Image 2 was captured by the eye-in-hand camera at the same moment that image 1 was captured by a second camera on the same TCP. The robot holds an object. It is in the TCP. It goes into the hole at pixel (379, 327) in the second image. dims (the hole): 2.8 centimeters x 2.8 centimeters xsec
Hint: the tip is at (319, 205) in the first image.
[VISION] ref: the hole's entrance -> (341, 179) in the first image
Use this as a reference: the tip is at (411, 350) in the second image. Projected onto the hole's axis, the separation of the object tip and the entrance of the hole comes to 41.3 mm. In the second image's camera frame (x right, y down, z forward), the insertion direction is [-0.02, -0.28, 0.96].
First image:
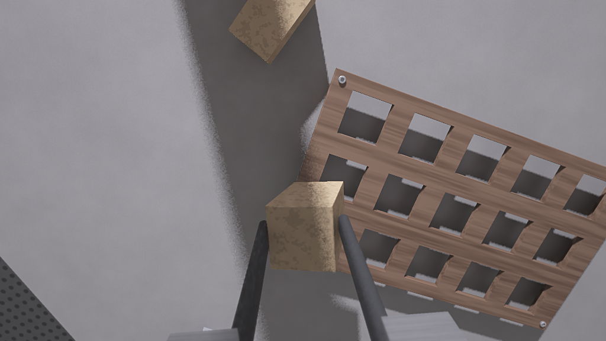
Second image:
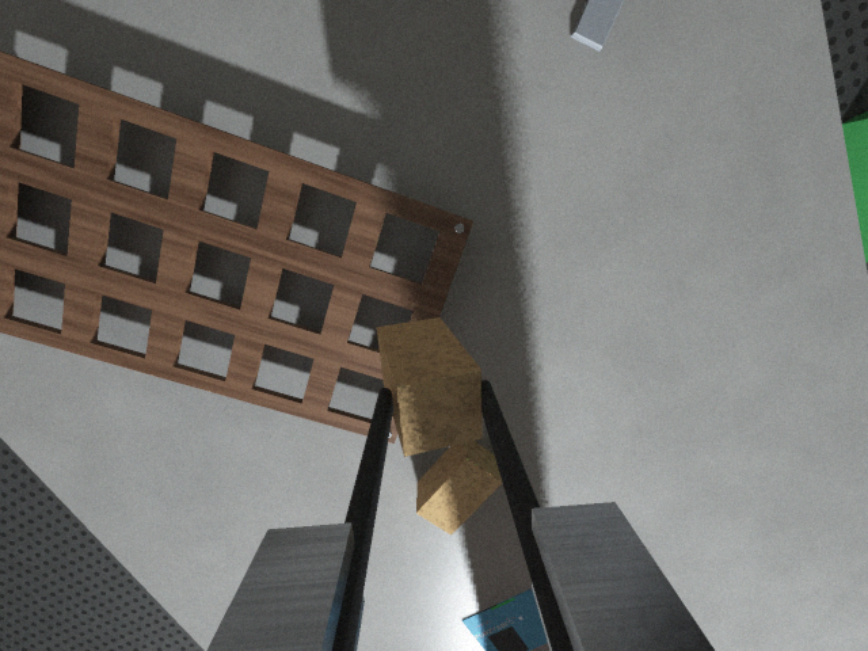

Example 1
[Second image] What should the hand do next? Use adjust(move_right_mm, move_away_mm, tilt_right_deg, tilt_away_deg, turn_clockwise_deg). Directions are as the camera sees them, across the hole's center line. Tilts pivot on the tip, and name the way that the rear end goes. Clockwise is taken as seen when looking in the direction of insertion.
adjust(-16.9, 6.4, -15, -2, 23)
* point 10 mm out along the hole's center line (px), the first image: (344, 184)
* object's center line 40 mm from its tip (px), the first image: (303, 232)
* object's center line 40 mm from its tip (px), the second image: (436, 402)
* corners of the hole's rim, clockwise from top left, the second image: (361, 293), (413, 310), (397, 358), (346, 342)
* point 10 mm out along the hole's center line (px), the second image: (377, 332)
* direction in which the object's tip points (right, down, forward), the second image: [-0.26, -0.36, 0.89]
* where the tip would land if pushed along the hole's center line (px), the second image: (413, 323)
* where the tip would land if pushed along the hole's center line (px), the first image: (314, 182)
